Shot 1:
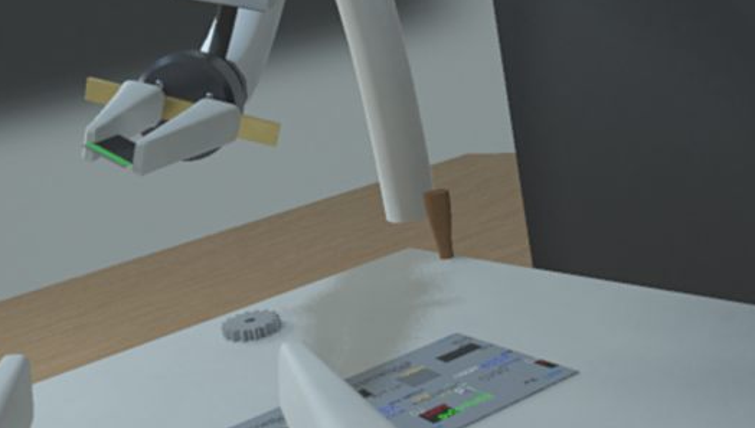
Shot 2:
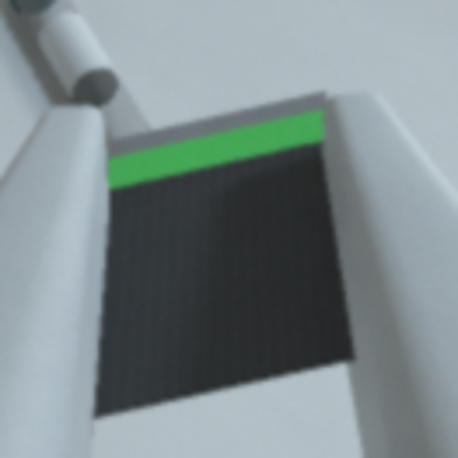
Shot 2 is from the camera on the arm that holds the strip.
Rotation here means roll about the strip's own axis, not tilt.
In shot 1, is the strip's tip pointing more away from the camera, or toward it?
toward
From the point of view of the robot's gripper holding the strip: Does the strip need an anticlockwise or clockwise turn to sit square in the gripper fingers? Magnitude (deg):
12.1 deg clockwise
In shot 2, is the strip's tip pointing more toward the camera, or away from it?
away
